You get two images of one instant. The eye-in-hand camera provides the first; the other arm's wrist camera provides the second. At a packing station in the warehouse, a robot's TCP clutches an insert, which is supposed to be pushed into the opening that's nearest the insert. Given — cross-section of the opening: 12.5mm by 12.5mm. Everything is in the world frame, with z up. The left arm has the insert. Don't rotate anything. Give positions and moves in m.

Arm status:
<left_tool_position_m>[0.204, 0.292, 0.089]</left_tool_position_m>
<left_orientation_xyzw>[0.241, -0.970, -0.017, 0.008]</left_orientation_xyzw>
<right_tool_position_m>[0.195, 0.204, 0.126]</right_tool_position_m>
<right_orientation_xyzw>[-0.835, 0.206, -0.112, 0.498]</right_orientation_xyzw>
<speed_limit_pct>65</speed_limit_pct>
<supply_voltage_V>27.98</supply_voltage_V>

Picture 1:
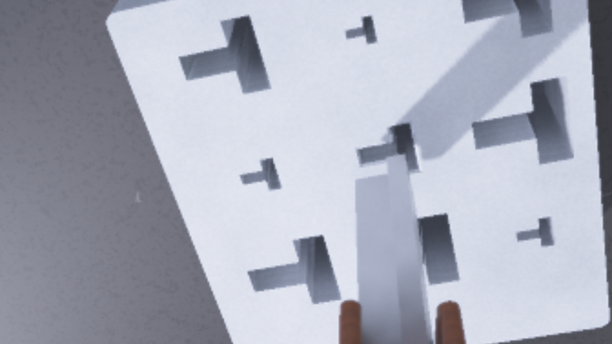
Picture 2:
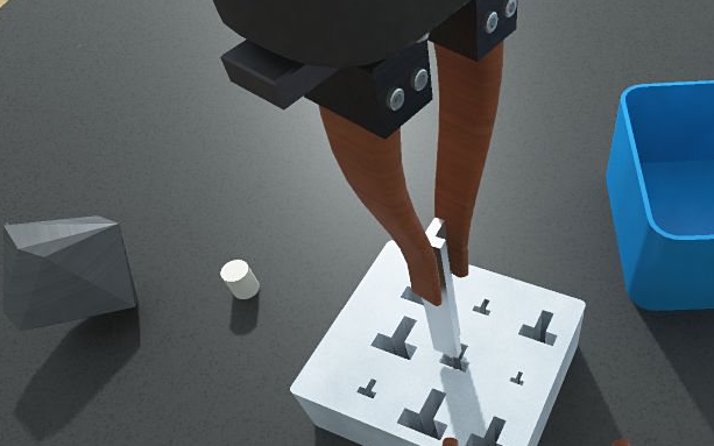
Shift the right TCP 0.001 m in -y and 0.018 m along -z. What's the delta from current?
[0.000, -0.001, -0.018]
